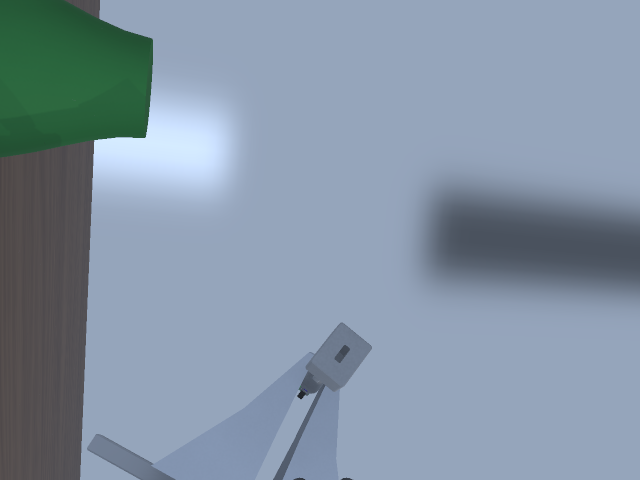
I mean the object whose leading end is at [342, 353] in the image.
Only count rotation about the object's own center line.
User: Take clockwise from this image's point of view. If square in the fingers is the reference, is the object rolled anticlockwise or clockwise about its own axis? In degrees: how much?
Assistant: Clockwise, 11°
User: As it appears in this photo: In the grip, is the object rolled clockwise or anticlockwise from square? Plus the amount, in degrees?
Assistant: Clockwise, 11°
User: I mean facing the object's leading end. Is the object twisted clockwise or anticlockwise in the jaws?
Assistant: Clockwise
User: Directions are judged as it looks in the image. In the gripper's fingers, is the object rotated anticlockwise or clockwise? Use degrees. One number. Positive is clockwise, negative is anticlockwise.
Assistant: 11
